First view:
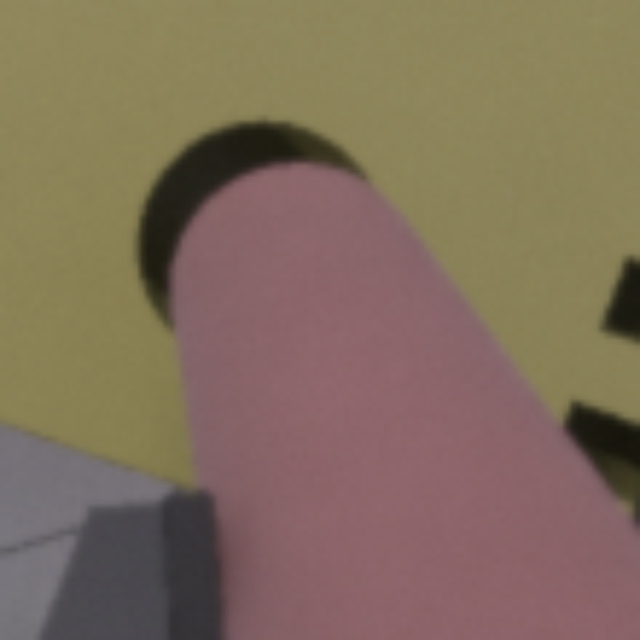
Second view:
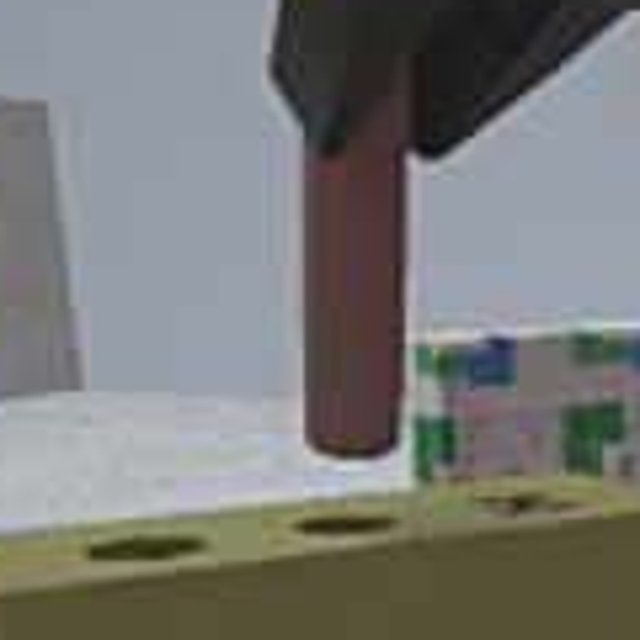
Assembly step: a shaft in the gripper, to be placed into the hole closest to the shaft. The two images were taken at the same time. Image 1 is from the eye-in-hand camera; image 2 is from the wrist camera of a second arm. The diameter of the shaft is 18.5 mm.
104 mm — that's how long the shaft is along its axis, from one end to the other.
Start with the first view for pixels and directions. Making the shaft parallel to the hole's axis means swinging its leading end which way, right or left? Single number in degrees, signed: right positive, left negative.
0

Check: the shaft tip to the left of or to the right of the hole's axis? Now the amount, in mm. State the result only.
1.2 mm right

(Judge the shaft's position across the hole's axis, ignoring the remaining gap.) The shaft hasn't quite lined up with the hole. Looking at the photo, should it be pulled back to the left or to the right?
It should be pulled back to the left.

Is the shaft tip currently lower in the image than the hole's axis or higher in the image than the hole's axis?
Lower

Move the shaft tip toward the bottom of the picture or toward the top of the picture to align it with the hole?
Up

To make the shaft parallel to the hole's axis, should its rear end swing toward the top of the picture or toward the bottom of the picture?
Up

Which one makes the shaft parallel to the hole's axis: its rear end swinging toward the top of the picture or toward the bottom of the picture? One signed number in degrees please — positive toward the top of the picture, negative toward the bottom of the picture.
8
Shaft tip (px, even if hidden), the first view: [295, 284]
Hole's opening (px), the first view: [262, 246]
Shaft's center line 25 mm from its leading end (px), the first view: [332, 372]
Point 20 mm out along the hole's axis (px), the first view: [286, 266]
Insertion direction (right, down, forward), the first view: [-0.10, -0.09, 0.99]
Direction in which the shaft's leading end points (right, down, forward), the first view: [-0.09, -0.22, 0.97]
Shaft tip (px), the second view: [353, 450]
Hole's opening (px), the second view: [347, 524]
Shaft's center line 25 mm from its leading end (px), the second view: [354, 317]
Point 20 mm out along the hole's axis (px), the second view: [340, 420]
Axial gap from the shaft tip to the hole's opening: 14.4 mm
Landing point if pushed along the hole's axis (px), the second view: [358, 524]
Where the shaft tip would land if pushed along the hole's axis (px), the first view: [278, 268]
